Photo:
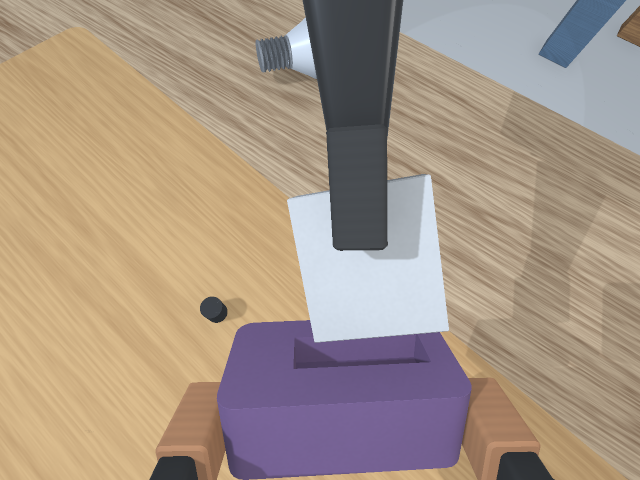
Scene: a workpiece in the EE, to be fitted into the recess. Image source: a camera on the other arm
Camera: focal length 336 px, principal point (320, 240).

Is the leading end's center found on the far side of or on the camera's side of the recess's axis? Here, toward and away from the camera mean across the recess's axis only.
Far side
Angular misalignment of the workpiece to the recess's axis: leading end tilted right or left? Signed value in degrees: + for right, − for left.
10
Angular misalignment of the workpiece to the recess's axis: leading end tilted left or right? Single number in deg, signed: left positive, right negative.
-10
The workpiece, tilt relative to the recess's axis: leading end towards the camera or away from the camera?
Towards
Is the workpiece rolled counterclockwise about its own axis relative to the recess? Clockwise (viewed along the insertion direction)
No
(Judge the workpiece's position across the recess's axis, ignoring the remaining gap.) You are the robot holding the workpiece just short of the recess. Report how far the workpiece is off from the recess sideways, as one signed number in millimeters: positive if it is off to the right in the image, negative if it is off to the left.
+3.6 mm
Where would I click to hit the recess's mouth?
(359, 349)
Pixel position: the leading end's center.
(379, 328)
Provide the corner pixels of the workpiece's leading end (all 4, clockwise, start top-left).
(321, 324), (440, 313), (449, 331), (314, 343)
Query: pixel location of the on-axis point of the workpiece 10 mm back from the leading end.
(371, 277)
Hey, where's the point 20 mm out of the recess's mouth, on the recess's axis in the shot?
(361, 252)
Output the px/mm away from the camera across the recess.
3.5
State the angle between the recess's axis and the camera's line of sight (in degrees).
51
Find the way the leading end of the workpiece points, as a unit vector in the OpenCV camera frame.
[0.18, 0.97, 0.17]
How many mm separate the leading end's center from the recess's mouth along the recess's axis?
4.4 mm
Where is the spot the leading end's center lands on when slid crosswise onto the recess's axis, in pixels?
(359, 329)
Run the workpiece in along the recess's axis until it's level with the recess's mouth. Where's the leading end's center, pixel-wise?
(378, 347)
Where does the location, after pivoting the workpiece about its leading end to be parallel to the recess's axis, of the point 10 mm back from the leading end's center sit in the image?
(381, 280)
